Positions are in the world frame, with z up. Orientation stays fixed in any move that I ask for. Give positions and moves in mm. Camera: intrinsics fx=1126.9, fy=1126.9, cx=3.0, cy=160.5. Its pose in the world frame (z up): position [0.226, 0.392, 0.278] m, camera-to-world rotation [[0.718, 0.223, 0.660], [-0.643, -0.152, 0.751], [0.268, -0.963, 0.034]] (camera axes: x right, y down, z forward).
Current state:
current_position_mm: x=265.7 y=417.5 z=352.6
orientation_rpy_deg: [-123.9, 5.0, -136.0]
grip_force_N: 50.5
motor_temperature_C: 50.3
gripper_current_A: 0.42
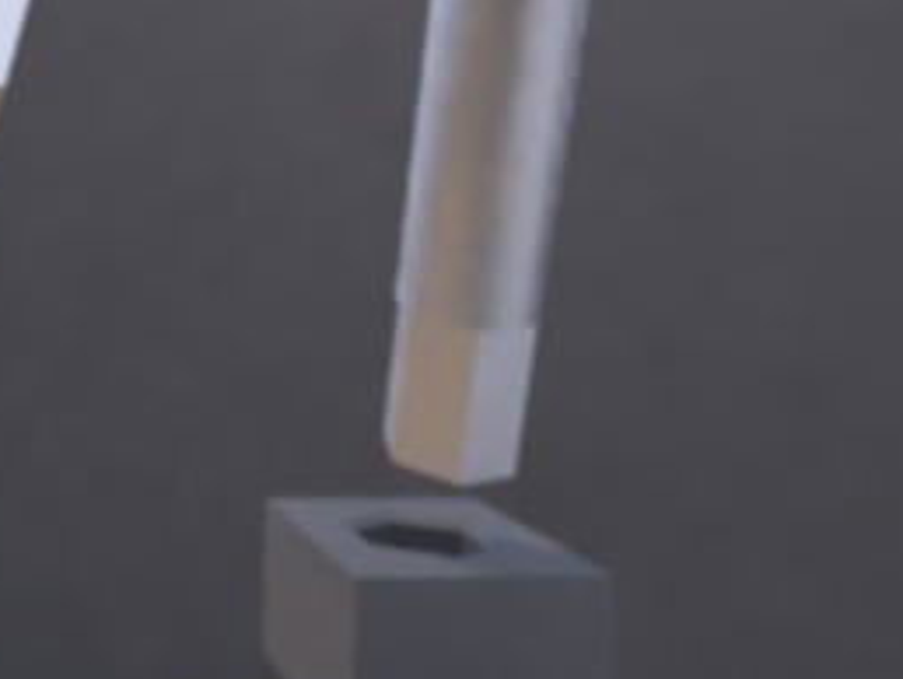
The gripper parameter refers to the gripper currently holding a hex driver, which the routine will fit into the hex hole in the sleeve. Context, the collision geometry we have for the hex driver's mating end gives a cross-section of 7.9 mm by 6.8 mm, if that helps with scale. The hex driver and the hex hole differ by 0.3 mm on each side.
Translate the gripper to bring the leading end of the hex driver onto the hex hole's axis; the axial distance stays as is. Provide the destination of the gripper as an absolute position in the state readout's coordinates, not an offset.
x=267.4 y=419.9 z=352.5
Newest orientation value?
[-123.9, 5.0, -136.0]
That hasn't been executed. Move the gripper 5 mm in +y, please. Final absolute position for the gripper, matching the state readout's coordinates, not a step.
x=265.7 y=422.5 z=352.6
